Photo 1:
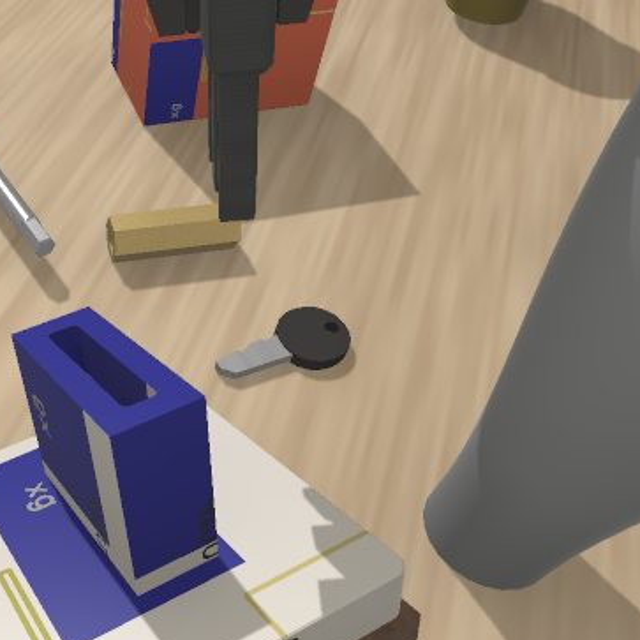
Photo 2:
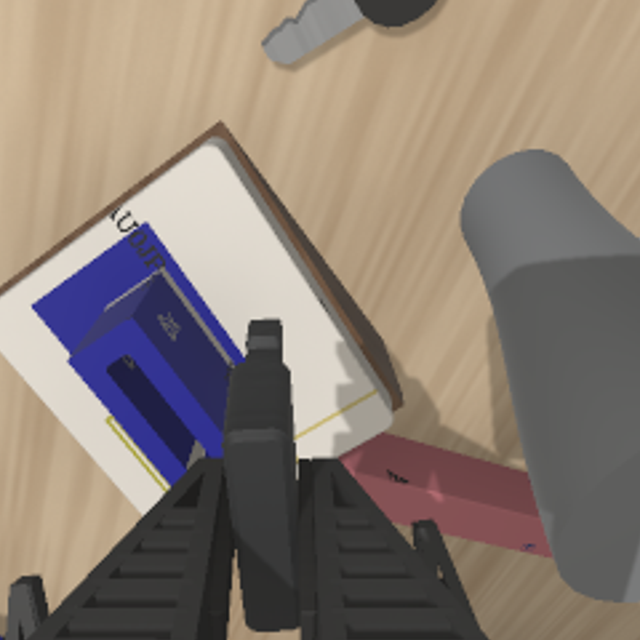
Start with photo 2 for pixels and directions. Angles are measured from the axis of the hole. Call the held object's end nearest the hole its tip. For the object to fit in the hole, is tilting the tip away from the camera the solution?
Yes
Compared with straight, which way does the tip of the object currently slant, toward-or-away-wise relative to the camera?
Toward the camera
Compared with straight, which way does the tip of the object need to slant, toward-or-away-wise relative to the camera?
Away from the camera
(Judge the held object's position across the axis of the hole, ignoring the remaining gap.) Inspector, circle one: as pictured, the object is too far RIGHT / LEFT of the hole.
Right
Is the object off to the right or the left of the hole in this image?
The right
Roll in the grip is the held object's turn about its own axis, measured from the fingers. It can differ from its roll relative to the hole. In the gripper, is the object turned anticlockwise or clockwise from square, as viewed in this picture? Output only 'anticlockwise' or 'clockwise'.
anticlockwise
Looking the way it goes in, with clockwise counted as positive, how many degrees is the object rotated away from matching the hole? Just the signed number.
+30
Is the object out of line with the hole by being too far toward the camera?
Yes
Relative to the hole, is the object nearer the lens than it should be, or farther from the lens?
Nearer
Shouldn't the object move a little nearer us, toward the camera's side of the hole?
No
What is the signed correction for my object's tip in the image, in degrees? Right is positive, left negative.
4°
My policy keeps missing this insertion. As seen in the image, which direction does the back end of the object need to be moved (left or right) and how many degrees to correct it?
Left, 4 degrees
